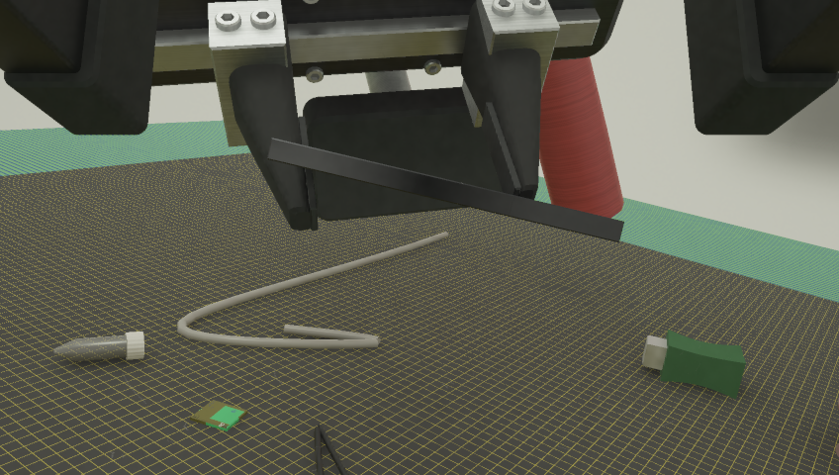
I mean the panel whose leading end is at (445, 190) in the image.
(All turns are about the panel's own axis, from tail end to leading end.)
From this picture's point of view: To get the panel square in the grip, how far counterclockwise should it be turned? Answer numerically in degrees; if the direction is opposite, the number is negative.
19
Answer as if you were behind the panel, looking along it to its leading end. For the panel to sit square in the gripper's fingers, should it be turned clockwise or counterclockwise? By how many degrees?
Clockwise, 19 degrees
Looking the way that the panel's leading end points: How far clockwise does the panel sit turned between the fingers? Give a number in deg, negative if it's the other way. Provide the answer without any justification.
-19
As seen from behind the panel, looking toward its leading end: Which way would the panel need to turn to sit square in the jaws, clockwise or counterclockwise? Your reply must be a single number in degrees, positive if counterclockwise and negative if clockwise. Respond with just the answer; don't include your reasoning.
-19
